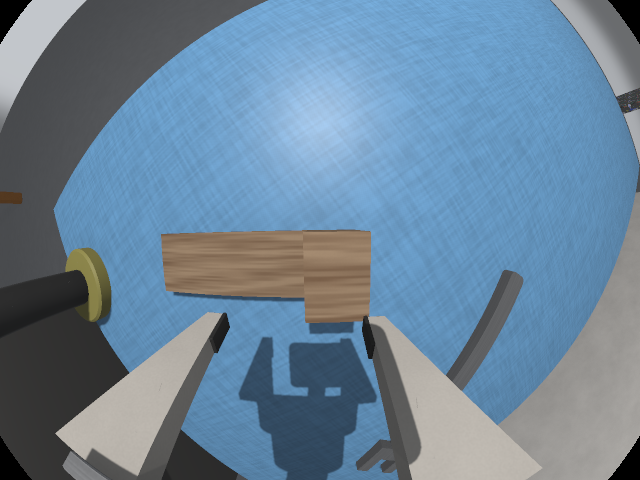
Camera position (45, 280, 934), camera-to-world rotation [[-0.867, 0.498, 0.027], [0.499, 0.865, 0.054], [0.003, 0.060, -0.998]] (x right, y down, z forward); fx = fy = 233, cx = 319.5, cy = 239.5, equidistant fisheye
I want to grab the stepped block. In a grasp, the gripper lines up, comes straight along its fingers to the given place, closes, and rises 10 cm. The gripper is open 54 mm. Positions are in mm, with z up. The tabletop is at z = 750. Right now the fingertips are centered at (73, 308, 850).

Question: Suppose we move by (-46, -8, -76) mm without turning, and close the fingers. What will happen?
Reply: A finger hits the stepped block on the way in.

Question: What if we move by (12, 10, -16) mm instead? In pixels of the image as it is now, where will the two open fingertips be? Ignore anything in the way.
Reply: (233, 334) and (344, 338)

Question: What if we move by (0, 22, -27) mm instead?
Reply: (270, 334) and (371, 333)

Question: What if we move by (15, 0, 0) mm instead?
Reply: (204, 332) and (330, 340)

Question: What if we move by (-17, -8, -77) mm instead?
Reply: (282, 258) and (358, 258)
